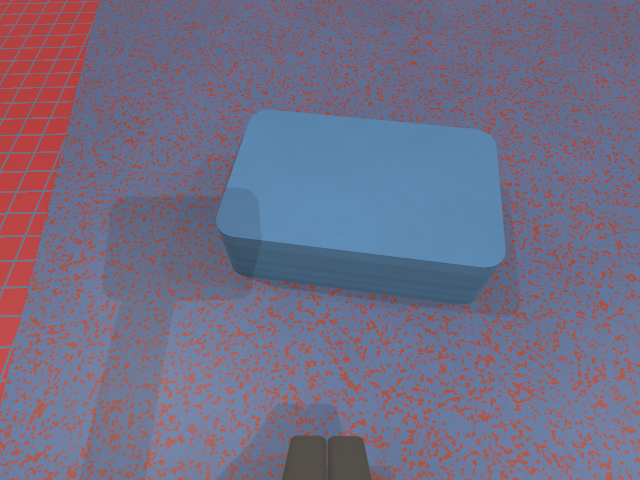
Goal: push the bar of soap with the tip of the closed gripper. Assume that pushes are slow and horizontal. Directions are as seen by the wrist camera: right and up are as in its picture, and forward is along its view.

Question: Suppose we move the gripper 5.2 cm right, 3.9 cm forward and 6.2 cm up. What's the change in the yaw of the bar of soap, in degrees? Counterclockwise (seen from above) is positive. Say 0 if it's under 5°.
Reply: 34
